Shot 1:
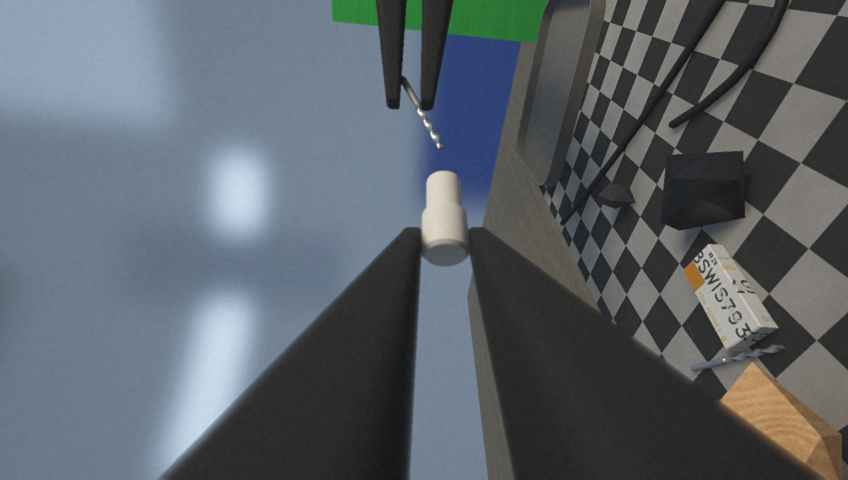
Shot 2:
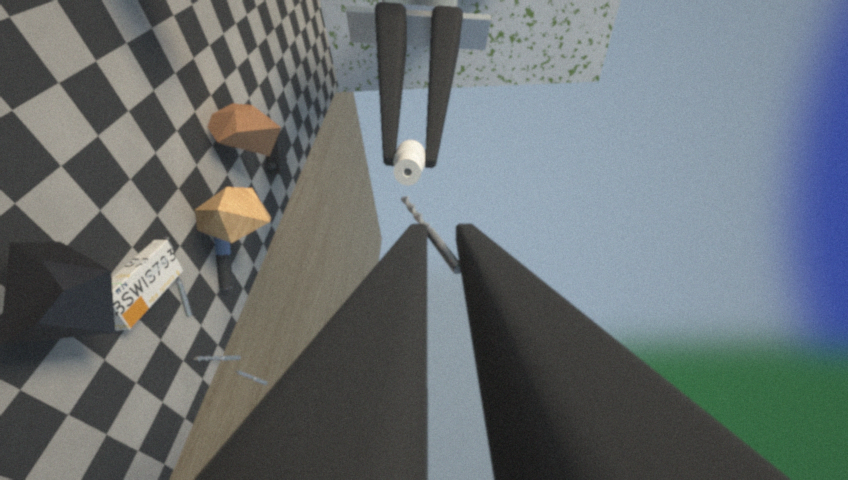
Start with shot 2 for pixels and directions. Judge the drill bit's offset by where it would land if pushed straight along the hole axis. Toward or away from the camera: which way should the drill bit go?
Toward the camera
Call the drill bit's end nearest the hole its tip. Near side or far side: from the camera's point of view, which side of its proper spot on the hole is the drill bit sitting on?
Far side
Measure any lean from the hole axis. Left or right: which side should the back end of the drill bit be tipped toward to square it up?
Left
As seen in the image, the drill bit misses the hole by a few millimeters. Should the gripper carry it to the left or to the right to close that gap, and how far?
To the left, 1 mm
